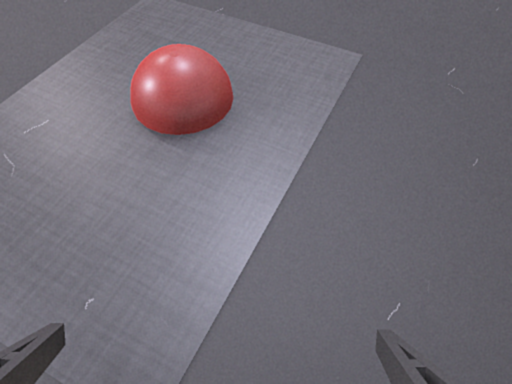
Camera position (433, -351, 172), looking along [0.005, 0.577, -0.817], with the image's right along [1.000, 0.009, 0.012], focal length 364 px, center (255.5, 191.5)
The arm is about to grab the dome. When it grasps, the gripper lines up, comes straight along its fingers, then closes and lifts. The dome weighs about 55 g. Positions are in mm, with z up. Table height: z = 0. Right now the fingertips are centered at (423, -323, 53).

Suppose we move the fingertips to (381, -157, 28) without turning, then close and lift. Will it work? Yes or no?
No

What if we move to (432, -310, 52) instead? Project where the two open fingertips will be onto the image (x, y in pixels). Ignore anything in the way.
(104, 295) and (395, 301)

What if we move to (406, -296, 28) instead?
(69, 281) and (306, 286)

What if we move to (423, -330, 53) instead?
(57, 359) and (380, 365)

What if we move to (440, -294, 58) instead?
(133, 244) and (413, 249)

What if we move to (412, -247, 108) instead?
(30, 29) and (345, 36)
